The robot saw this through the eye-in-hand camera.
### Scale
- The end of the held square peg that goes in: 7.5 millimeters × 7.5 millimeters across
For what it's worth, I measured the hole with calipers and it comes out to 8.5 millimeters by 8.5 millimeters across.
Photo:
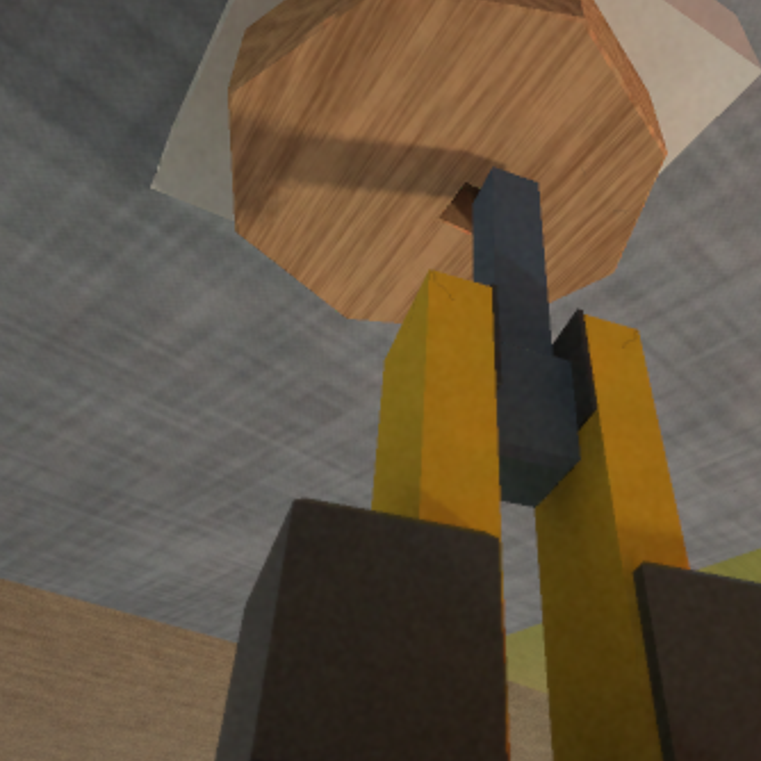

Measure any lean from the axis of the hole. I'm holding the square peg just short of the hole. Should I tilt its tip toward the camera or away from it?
Toward the camera.

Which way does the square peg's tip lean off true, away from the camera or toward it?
Away

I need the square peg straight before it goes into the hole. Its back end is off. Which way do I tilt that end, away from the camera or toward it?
Away from the camera.

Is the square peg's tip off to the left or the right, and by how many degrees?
The right, 2°

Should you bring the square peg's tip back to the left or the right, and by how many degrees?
The left, 2°

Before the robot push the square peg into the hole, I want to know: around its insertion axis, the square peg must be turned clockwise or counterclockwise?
Clockwise

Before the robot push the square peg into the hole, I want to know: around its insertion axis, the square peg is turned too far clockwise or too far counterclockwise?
Too far counterclockwise

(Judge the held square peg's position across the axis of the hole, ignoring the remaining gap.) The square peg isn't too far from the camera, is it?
No, it isn't.

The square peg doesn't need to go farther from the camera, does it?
Yes, it does.

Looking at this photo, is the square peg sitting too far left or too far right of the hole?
It's sitting too far right.

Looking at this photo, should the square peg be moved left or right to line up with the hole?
It should be moved left.
